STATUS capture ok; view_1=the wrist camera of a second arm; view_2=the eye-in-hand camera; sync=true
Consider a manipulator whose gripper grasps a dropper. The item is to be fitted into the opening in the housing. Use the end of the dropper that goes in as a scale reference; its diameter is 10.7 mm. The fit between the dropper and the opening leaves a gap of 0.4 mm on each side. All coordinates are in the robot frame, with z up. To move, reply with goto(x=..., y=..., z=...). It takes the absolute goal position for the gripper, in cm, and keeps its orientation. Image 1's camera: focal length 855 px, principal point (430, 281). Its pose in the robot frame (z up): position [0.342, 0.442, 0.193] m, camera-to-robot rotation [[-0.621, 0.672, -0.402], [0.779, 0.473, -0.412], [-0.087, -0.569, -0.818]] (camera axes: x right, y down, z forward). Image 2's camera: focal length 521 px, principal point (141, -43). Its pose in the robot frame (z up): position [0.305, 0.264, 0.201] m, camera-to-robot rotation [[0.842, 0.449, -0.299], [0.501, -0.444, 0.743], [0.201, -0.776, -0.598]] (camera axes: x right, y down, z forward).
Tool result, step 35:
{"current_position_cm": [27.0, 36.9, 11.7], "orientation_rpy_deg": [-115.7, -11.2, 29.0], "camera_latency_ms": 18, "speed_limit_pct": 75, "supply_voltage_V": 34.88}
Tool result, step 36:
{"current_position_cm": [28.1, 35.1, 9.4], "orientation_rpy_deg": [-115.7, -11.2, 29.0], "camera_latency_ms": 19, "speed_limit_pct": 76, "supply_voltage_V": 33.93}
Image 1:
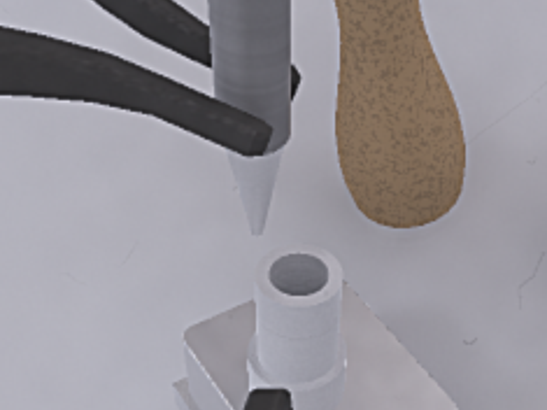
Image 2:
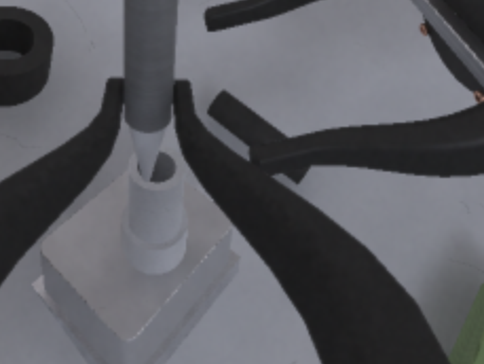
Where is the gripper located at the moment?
[28.1, 35.1, 9.4]
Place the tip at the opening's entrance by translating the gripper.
goto(x=28.1, y=36.0, z=8.7)
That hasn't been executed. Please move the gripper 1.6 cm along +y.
goto(x=28.1, y=36.7, z=9.4)
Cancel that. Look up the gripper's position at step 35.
[27.0, 36.9, 11.7]
